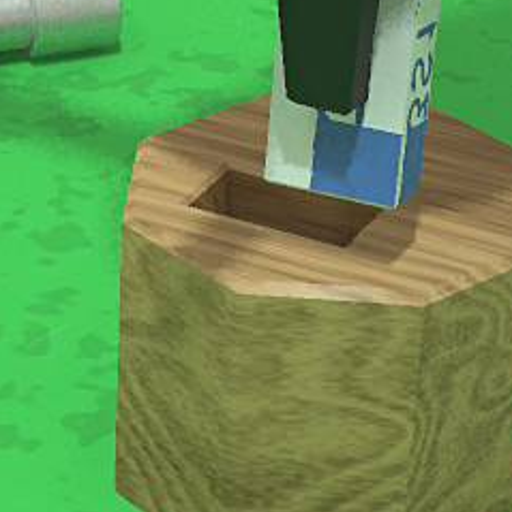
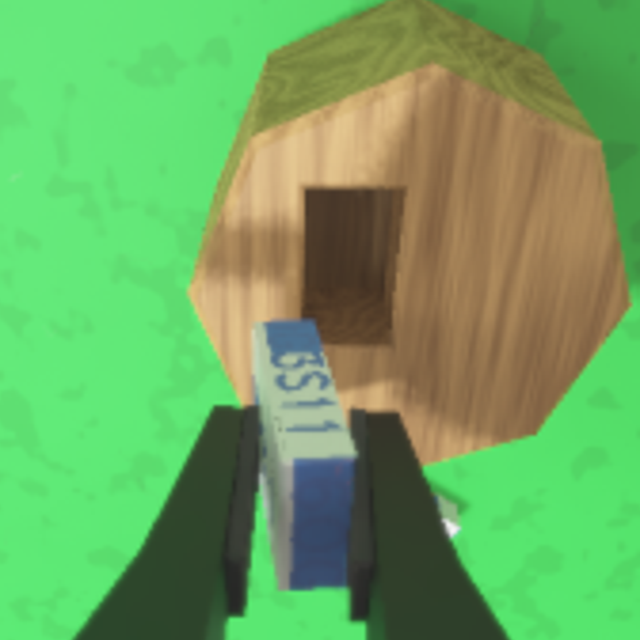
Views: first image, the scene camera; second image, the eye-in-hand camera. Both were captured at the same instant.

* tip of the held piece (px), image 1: (340, 188)
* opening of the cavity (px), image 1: (284, 203)
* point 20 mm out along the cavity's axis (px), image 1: (292, 87)
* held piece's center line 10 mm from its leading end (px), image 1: (347, 124)
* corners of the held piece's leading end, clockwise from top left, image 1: (269, 182), (291, 167), (413, 194), (391, 209)
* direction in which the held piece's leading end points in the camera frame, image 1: [-0.03, 0.91, 0.41]
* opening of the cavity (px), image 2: (349, 273)
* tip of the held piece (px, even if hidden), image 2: (281, 379)
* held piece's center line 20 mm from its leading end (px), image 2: (296, 447)
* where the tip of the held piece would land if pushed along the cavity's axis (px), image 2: (284, 346)
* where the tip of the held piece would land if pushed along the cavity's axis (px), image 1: (336, 252)
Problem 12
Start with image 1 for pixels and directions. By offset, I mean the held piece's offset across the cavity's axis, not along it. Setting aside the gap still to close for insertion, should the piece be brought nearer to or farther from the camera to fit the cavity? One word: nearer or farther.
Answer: farther
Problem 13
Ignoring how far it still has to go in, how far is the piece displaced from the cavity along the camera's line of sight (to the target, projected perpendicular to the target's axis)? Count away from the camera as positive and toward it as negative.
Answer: -14.4 mm
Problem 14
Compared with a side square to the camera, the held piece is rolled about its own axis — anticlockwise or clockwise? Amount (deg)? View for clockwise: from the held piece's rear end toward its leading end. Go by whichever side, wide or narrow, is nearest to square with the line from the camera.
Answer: 22° clockwise
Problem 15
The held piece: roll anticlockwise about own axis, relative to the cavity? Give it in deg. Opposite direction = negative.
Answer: 0
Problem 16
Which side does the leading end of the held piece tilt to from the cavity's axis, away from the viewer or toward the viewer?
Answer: toward
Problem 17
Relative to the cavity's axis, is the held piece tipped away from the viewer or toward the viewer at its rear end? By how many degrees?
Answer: 9° away
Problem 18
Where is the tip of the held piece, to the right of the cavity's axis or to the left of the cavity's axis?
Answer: right
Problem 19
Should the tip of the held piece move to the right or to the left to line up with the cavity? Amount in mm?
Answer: 8.3 mm left
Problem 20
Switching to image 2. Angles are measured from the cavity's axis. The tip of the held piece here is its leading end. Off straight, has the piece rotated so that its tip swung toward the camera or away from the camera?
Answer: Away from the camera
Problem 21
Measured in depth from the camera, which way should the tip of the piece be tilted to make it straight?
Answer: Toward the camera
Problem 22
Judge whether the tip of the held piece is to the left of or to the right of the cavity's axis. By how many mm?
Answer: 10.2 mm left
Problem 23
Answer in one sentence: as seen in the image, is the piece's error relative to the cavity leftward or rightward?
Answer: Its error is leftward.
